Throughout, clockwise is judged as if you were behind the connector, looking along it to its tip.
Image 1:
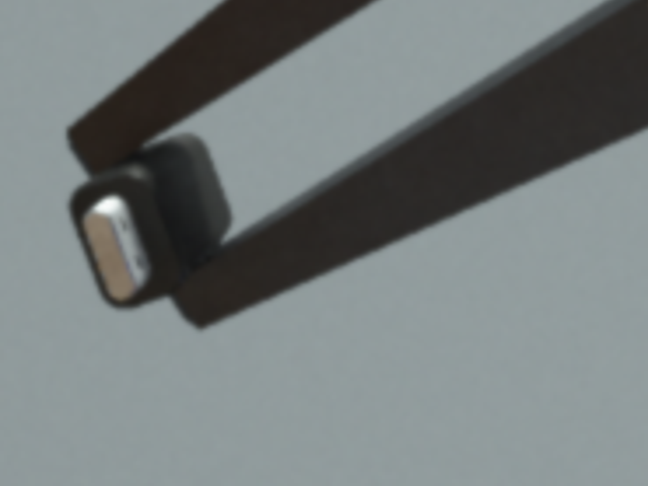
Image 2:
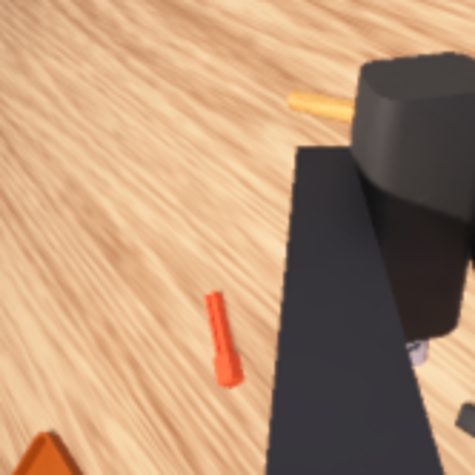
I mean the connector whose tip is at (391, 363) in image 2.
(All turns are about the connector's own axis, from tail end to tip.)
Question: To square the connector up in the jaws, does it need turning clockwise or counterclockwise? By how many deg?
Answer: Clockwise, 13 deg
